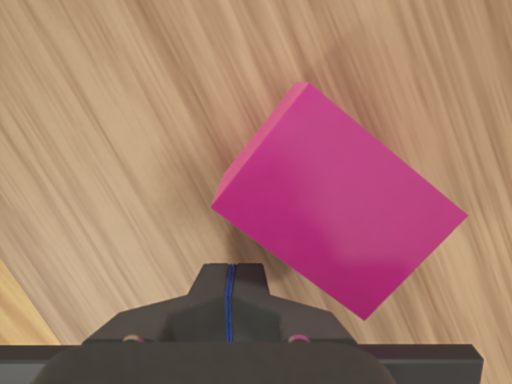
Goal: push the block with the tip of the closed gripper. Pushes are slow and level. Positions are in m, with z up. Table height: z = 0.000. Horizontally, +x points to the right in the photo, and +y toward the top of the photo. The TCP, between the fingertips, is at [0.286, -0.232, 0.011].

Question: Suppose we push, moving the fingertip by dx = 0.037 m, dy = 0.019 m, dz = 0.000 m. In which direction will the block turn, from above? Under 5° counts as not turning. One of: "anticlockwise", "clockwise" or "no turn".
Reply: anticlockwise

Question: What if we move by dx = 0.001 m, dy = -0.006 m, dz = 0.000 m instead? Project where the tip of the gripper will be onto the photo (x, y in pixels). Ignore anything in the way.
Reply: [235, 304]
